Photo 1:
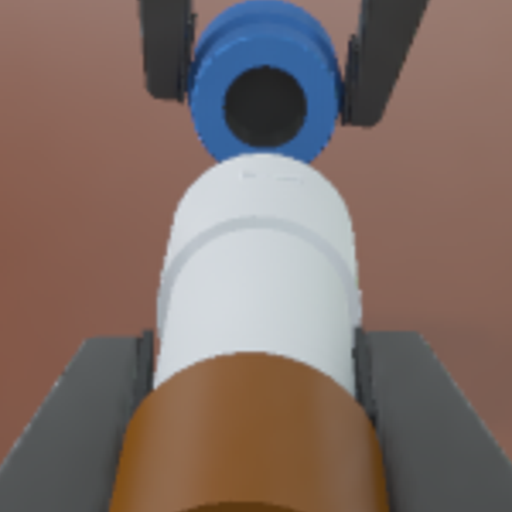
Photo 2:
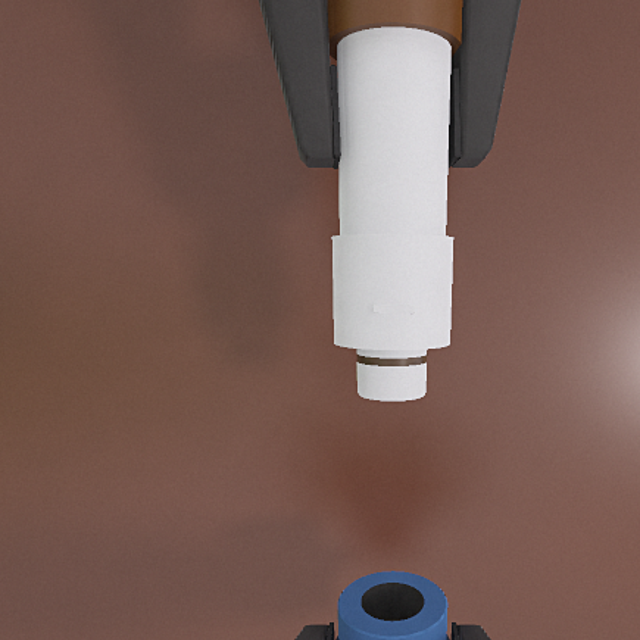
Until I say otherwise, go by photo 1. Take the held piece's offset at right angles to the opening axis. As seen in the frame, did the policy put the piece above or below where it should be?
Below
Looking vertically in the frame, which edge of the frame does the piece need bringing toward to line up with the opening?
The top edge
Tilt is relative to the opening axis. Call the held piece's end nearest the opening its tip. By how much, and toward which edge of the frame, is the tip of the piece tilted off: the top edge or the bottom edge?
4° toward the top edge
